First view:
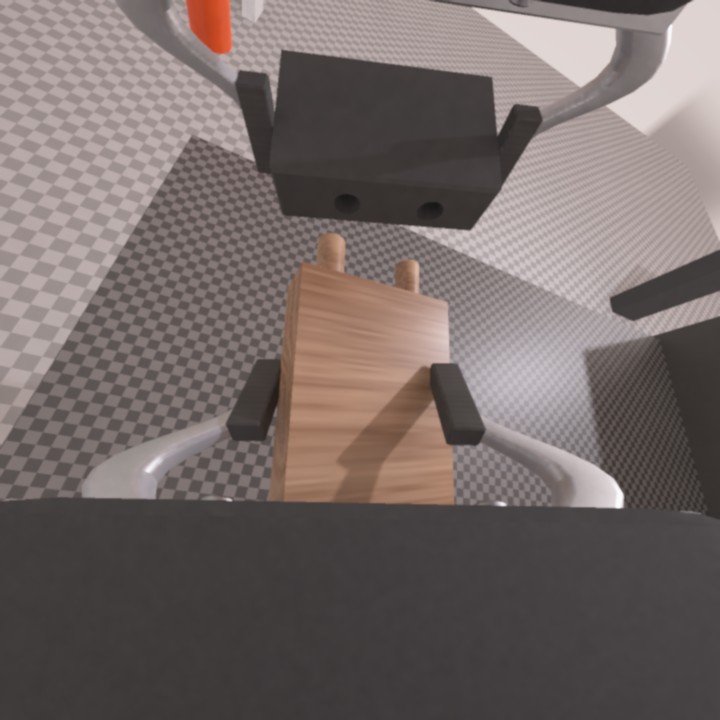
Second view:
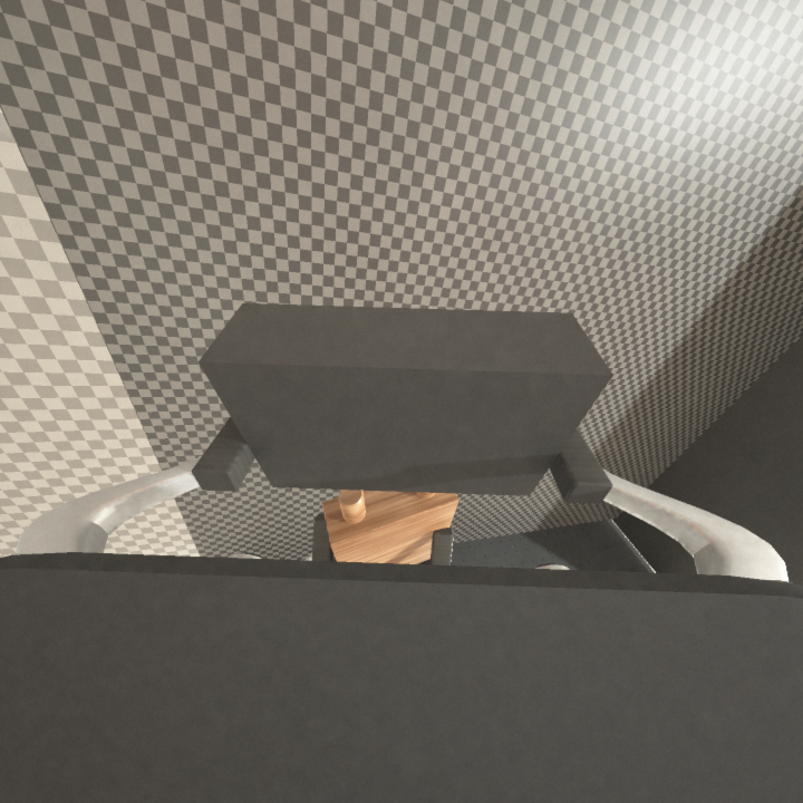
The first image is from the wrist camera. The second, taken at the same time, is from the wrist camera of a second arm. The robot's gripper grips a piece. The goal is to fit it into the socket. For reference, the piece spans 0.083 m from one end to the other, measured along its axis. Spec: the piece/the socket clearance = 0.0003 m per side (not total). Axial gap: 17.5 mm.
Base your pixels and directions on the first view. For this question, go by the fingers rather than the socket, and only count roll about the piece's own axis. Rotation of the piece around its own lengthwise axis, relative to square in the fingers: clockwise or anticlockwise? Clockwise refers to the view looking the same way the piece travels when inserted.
Clockwise
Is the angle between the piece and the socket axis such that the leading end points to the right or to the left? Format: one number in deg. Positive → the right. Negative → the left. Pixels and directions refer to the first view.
+0.4
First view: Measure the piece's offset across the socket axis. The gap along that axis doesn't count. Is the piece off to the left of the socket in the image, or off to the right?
It's off to the left.
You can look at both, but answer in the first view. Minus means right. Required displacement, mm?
-5.9 mm
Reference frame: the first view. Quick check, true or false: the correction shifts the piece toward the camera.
True
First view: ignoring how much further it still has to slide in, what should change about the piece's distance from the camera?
make it closer
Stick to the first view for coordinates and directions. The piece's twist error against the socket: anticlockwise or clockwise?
The twist error is clockwise.
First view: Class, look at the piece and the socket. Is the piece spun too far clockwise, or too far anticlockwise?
clockwise
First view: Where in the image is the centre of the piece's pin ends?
[371, 253]
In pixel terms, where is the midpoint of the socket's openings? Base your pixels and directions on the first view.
[389, 208]
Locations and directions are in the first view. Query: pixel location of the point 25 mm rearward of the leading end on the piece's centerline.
[370, 321]
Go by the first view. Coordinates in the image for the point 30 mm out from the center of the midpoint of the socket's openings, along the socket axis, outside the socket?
[388, 285]
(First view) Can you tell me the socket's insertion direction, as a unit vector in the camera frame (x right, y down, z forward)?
[0.02, -0.98, 0.19]
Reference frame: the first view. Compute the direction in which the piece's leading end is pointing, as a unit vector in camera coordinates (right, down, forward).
[0.03, -0.98, 0.20]
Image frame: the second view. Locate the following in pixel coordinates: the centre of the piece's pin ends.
[391, 481]
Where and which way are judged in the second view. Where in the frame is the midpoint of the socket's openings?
[408, 459]
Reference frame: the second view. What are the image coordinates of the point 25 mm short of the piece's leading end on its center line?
[391, 511]
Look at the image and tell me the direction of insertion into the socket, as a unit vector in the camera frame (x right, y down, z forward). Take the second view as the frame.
[0.02, -0.69, -0.73]
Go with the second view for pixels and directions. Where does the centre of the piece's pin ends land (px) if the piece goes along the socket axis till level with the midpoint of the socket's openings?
[390, 454]
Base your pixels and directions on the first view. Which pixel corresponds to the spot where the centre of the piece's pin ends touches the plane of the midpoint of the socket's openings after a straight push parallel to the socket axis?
[372, 210]
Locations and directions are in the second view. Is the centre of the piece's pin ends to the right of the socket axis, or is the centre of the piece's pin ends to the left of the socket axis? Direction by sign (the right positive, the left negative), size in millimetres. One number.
-5.7
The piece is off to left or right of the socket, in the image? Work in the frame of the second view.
Left
